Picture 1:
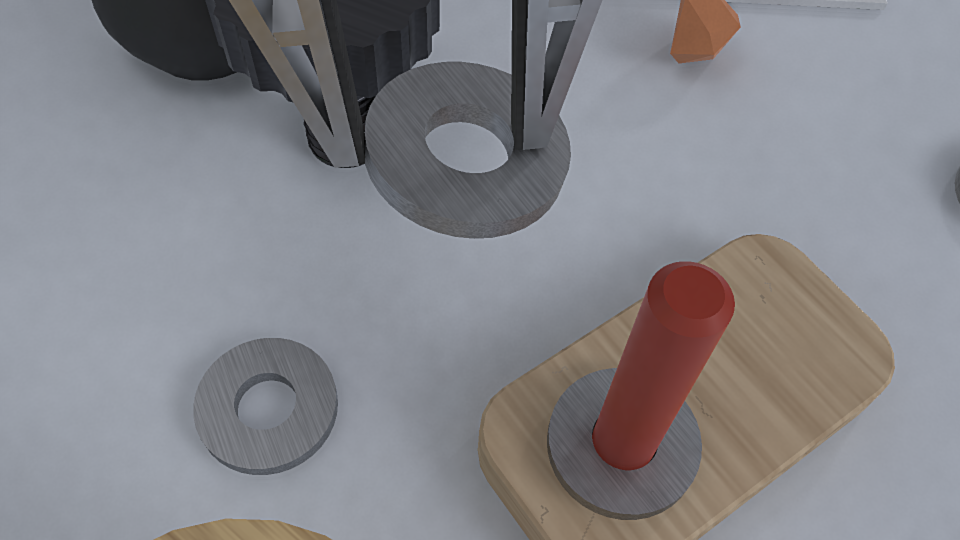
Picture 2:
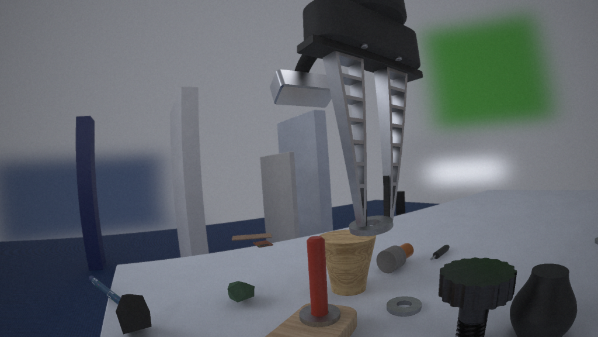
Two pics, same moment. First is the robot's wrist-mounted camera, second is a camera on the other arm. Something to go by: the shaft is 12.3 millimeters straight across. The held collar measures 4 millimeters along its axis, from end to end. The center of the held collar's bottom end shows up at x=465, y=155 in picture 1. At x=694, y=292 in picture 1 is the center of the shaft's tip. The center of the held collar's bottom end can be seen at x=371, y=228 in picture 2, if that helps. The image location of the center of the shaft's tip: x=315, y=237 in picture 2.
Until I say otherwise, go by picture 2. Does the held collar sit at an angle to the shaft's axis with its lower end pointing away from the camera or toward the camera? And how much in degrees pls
Away, 6°

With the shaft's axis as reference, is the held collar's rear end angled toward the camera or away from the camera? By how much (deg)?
Toward, 6°

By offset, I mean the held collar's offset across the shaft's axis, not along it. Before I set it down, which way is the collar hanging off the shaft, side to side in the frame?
Right

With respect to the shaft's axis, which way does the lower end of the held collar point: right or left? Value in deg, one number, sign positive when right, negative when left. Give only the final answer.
6

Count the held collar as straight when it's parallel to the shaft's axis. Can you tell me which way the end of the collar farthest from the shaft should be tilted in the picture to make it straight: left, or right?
Right
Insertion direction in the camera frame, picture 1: [-0.03, 0.51, 0.86]
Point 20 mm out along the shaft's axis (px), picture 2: x=313, y=208
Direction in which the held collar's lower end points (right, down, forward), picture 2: [0.18, 0.98, 0.09]
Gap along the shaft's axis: 3.9 mm
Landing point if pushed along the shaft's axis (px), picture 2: x=371, y=234
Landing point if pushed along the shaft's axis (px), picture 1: x=464, y=172

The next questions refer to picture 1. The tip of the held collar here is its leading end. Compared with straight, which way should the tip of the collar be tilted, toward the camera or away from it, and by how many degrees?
Away from the camera, 4°

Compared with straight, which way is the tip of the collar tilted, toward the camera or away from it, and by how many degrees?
Toward the camera, 4°
